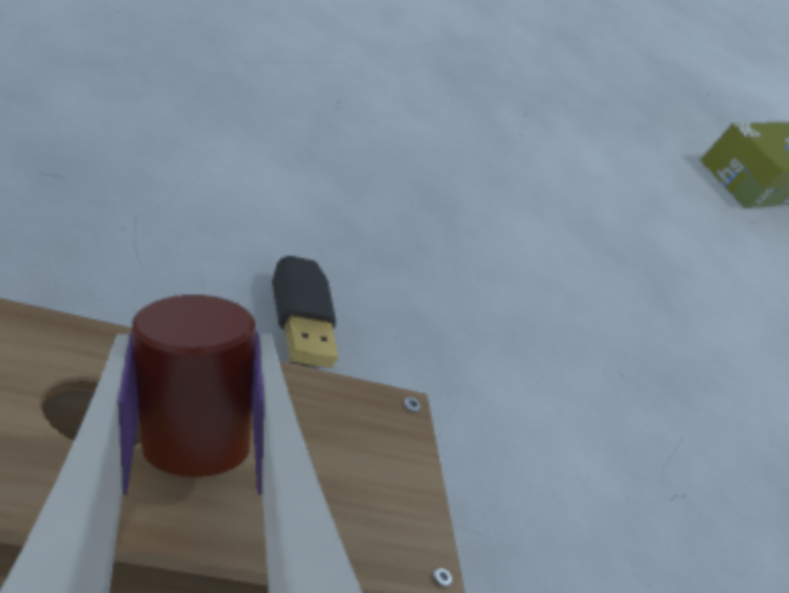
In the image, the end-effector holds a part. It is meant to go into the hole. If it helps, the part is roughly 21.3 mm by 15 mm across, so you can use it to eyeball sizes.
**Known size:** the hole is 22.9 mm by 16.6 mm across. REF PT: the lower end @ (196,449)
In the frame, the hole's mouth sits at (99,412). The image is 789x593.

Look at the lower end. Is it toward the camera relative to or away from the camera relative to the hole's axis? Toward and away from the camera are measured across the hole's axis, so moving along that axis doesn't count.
Toward
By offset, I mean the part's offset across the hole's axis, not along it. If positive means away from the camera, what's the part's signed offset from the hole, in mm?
-2.1 mm
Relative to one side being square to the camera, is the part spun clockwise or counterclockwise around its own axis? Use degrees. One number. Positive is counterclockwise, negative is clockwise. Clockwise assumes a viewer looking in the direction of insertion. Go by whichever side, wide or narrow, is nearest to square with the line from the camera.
-2
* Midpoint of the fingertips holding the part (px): (194,373)
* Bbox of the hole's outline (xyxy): [42, 378, 153, 448]
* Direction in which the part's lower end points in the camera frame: [0.00, 0.70, 0.72]
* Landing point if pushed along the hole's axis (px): (187,465)
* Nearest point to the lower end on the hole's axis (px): (106,396)
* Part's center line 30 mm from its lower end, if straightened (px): (250,354)
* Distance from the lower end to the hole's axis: 20.5 mm
